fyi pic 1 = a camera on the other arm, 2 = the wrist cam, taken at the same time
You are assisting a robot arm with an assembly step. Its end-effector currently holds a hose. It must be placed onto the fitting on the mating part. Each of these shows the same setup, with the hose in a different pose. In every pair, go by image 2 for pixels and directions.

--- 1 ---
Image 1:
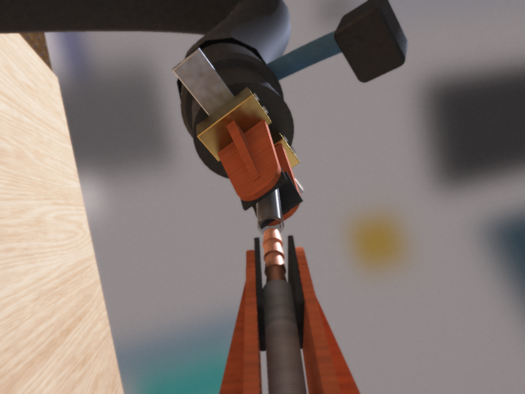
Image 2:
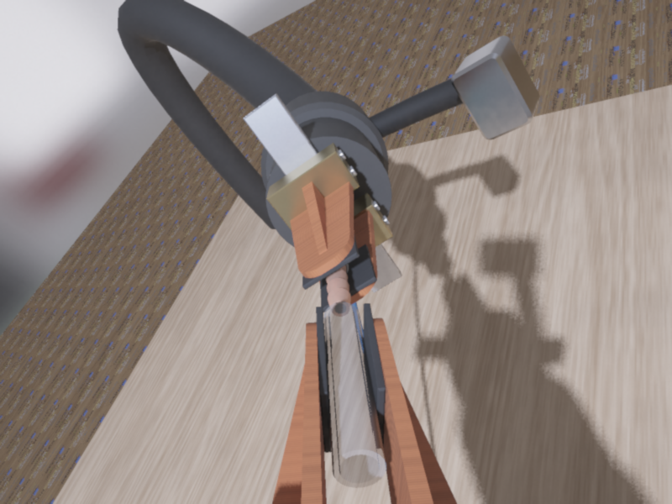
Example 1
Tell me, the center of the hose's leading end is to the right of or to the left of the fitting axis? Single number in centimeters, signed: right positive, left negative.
0.00
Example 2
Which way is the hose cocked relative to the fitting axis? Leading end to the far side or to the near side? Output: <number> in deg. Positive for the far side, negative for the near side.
0.0
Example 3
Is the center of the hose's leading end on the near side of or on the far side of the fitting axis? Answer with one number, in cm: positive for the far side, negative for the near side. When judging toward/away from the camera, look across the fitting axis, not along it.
0.00
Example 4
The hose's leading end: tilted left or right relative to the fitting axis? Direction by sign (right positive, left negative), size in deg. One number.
0.0
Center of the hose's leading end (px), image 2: [341, 316]
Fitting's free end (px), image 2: [340, 308]
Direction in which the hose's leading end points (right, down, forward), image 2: [-0.05, -0.43, 0.90]
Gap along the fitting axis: 0.37 cm

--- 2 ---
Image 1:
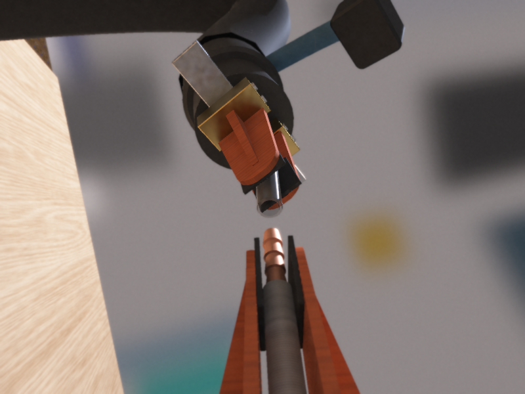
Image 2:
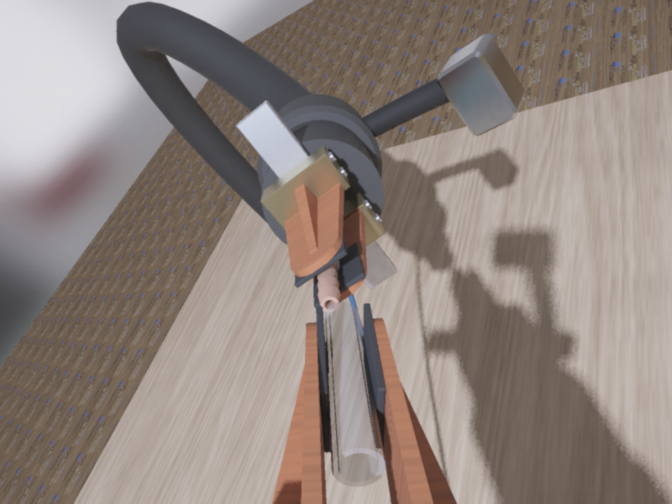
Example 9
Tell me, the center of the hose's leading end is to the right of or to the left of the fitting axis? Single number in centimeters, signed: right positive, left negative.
+0.29
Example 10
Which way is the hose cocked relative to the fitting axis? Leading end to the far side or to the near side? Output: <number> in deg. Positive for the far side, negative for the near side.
+0.6
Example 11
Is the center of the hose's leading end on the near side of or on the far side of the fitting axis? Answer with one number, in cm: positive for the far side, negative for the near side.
-0.20
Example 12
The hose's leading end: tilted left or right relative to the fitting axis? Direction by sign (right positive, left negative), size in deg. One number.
+0.3
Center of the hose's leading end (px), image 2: [341, 316]
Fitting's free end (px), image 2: [329, 304]
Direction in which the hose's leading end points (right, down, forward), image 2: [-0.04, -0.42, 0.91]
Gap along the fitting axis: 0.97 cm

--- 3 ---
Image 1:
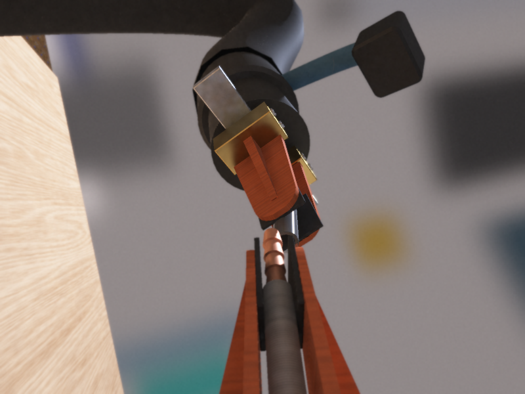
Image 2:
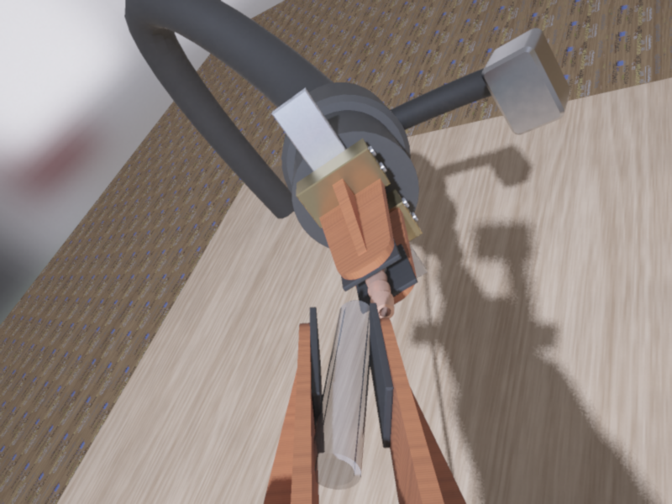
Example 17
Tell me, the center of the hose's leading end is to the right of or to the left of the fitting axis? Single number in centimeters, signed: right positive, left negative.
-0.76
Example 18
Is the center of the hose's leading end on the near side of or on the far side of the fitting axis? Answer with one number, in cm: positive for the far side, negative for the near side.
-0.24
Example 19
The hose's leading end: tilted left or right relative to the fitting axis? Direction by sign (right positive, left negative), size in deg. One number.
+10.0
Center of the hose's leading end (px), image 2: [356, 314]
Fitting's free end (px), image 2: [385, 312]
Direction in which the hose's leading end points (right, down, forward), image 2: [0.12, -0.46, 0.88]
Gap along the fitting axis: 0.17 cm
